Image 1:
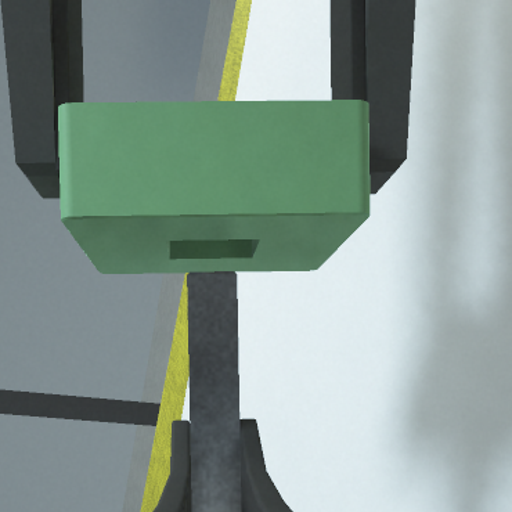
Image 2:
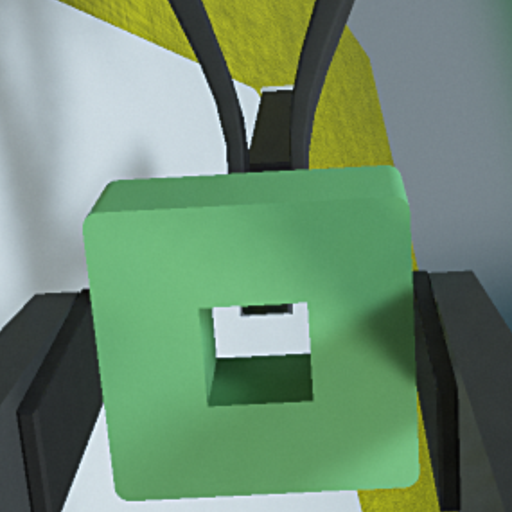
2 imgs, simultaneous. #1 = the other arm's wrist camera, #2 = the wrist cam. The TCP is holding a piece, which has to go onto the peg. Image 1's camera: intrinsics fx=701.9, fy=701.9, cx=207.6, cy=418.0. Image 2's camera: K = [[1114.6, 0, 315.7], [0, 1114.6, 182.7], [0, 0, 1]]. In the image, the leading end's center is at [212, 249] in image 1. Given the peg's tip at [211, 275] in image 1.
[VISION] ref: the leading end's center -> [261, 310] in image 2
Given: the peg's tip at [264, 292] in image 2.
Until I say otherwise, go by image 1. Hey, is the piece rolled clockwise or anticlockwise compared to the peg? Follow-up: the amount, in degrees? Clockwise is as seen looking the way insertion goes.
0°
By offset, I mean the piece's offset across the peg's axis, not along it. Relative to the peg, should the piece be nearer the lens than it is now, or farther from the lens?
Nearer
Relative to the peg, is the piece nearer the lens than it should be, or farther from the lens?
Farther
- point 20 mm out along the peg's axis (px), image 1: [208, 154]
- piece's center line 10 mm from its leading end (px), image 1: [210, 189]
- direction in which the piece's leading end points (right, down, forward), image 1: [0.02, 1.00, 0.03]
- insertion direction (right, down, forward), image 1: [0.02, 1.00, 0.03]
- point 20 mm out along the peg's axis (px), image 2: [257, 348]
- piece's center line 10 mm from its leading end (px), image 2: [258, 338]
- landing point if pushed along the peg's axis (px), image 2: [263, 299]
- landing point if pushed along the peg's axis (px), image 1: [212, 276]
